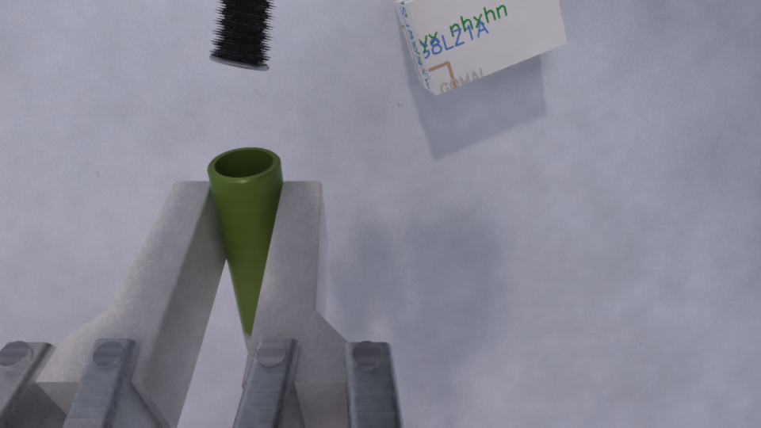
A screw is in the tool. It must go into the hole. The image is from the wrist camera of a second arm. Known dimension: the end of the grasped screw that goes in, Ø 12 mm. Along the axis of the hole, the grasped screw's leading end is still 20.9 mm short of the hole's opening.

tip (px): [239, 65]
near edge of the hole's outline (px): [246, 176]
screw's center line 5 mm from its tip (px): [242, 38]
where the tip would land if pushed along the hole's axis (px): [254, 158]
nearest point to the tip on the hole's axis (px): [227, 68]
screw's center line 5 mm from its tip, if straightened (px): [235, 39]
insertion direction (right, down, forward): [0.00, 0.82, 0.57]
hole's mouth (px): [244, 162]
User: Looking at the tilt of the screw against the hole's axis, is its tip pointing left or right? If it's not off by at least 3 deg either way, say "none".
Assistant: left
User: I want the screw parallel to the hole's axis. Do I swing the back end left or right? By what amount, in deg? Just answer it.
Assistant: left, 15.8 deg
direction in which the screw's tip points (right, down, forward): [-0.20, 0.93, 0.31]
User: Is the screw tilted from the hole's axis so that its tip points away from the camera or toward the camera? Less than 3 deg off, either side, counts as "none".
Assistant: toward
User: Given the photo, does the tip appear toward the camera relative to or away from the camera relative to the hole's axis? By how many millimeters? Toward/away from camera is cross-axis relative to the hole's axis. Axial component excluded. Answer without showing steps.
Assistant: away, 1.6 mm
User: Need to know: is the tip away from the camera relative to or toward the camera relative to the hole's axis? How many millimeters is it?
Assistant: away, 1.6 mm
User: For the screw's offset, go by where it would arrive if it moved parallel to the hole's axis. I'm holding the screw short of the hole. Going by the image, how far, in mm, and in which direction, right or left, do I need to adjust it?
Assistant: 2.3 mm, left
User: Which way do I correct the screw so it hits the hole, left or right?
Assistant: left
